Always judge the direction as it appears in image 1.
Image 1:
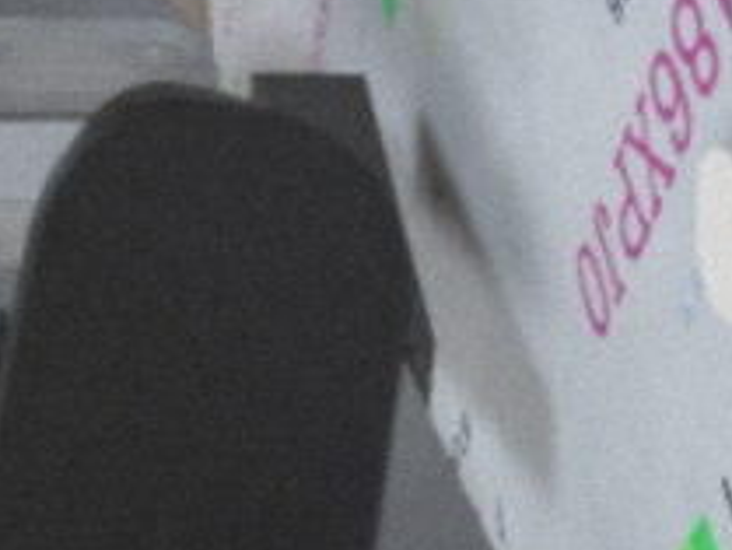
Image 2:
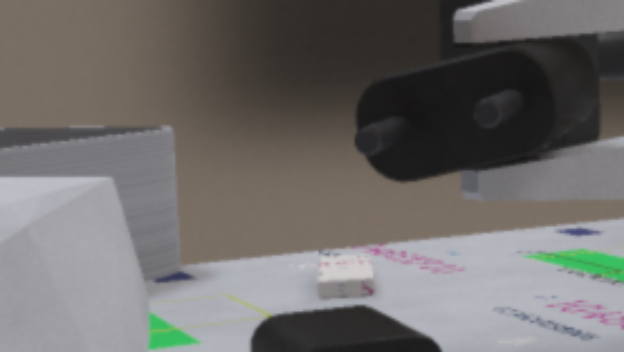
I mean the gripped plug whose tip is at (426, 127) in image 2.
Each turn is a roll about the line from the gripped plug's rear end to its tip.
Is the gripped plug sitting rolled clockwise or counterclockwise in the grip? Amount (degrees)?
11.6° clockwise
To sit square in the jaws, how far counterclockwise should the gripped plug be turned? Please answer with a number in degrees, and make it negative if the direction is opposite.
11.6
